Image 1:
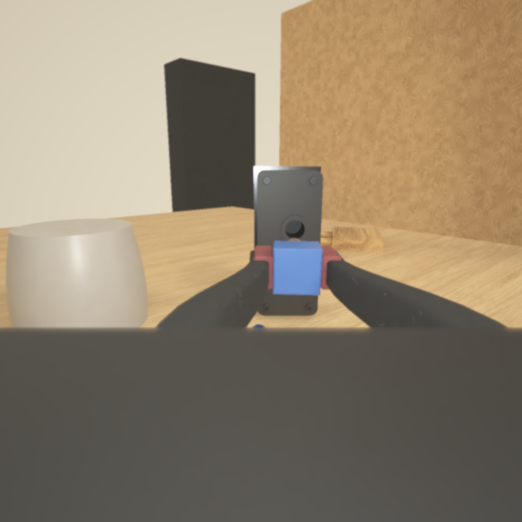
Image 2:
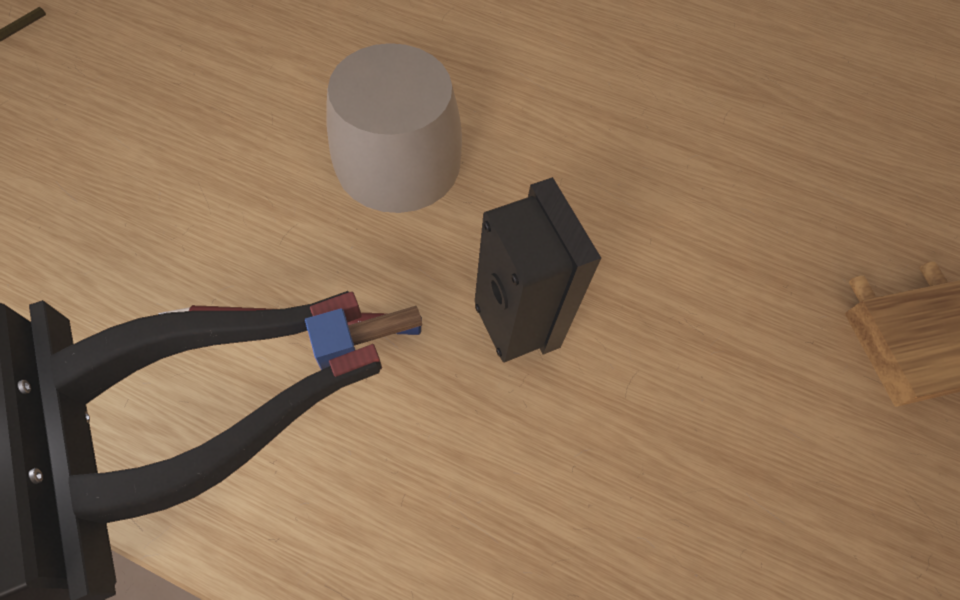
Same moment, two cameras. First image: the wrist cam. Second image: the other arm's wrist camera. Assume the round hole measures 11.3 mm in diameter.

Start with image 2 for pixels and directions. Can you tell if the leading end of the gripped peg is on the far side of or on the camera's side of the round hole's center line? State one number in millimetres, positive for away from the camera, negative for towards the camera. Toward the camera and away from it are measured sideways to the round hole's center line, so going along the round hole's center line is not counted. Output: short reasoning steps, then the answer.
Tip at x=419, y=315, round hole at x=496, y=292
Gap along the axis ≈ 34.4 mm
Pushed straight in, it lands at x=492, y=288
Its miss has a component of 2.3 px away from the camera
Scale that way ≈ 0.58 px/mm
Offset = 2.3 / 0.58 = 4.0 mm
Answer: +4.0
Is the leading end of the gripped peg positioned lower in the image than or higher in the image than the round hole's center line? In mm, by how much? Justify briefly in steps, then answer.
Tip at x=419, y=315, round hole at x=496, y=292
Gap along the axis ≈ 34.4 mm
Pushed straight in, it lands at x=492, y=288
Its miss has a component of 5.2 px up in the image
Scale that way ≈ 2.3 px/mm
Offset = 5.2 / 2.3 = 2.3 mm
Answer: Higher, 2.3 mm
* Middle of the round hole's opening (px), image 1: x=295, y=229
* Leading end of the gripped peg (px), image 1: x=294, y=247
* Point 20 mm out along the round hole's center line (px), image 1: x=298, y=236
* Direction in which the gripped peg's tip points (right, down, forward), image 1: [0.07, -0.24, 0.97]
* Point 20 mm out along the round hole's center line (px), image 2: x=453, y=308
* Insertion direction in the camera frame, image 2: [0.91, -0.34, 0.22]
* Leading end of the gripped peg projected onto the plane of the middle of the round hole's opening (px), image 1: x=288, y=234
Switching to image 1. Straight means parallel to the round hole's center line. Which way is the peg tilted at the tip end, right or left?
Right
